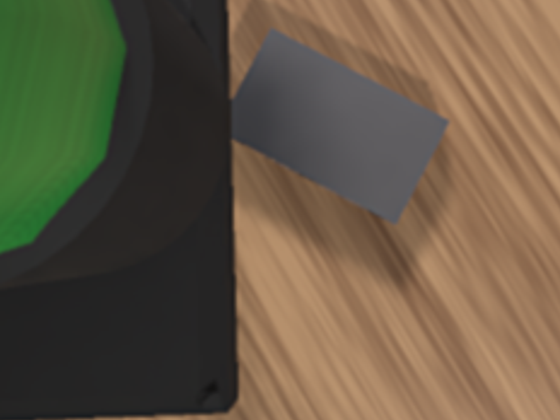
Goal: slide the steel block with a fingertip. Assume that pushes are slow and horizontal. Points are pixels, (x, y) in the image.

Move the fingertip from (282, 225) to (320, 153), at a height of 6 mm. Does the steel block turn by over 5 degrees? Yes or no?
No
